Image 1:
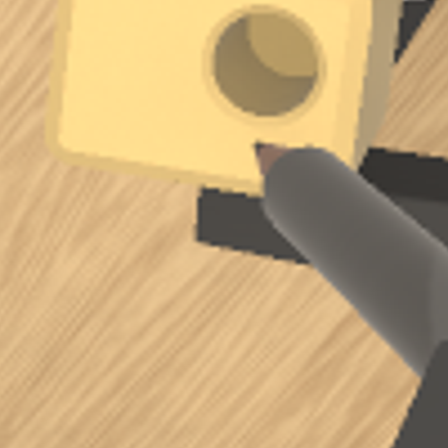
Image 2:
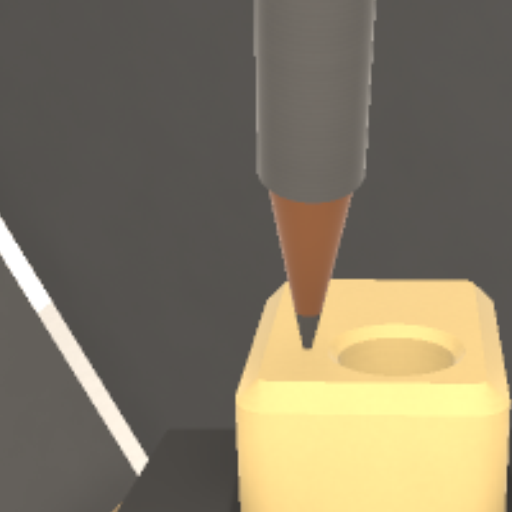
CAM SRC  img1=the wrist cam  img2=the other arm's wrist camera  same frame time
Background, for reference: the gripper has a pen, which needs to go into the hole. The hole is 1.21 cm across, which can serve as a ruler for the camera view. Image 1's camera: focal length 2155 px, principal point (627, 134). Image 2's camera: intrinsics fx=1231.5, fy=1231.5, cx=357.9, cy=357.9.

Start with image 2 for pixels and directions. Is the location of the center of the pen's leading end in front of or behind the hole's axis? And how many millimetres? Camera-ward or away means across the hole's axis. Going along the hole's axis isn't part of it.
0.1 mm in front
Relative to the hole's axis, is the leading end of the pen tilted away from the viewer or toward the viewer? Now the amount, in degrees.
23° away
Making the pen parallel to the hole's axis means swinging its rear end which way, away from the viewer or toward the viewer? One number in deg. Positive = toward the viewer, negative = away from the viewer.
-23
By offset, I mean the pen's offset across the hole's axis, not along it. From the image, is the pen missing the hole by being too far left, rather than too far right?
Yes
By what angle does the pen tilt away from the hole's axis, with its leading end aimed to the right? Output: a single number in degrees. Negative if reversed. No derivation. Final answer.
-3
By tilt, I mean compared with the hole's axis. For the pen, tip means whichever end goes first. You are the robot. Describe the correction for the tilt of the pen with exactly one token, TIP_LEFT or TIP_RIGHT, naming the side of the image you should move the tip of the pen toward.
TIP_RIGHT
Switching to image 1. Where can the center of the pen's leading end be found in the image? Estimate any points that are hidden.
(257, 145)
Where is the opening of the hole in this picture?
(263, 66)
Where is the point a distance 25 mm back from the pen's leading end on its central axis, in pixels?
(312, 197)
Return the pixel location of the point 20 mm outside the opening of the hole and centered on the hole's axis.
(229, 104)
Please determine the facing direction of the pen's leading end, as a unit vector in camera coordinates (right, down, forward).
[-0.38, -0.21, 0.90]
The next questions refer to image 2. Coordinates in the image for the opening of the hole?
(396, 348)
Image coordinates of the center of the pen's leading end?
(307, 346)
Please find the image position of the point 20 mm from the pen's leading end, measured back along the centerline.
(310, 191)
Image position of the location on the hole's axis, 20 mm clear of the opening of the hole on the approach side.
(397, 157)
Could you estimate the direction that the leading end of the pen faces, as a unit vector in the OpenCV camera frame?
[-0.04, 0.70, 0.71]
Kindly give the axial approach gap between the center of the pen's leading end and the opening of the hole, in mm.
0.3
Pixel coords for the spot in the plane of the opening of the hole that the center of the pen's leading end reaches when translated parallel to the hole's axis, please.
(307, 349)
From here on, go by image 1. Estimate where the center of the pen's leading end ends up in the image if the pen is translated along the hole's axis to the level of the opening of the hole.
(258, 144)
